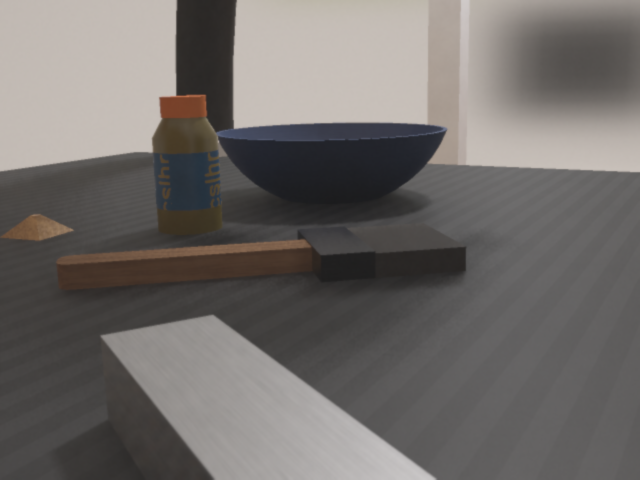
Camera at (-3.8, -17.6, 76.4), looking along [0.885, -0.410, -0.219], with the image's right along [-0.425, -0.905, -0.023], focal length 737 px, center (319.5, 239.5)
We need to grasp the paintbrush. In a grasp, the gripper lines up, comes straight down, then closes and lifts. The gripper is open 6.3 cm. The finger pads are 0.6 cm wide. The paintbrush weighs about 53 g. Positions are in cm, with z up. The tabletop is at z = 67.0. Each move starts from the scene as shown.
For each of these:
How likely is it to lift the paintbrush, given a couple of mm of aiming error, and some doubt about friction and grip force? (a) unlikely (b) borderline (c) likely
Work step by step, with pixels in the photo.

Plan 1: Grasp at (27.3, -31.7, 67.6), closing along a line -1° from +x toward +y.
Open fingertips: (288, 248) and (341, 277)
Their height above the table: 0.6 cm
Way in: clear.
The fingers overlap it by 0.7 cm from their tips.
Width at the pads: 4.0 cm
Once gripped, the pads press on it about 10° from head-on.
Weight: about 53 g
Center of mass: (310, 254), 1.3 cm horizontally from the middle of where it's gripped
The pads can hold that.
Answer: c

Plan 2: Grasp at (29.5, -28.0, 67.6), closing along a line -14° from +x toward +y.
Open fingertips: (219, 247) and (229, 278)
Their height above the table: 0.6 cm
Way in: clear.
The fingers overlap it by 0.6 cm from their tips.
Width at the pads: 1.7 cm
Once gripped, the pads press on it head-on.
Weight: about 53 g
Center of mass: (310, 254), 4.3 cm horizontally from the middle of where it's gripped
The pads can hold that.
Answer: c
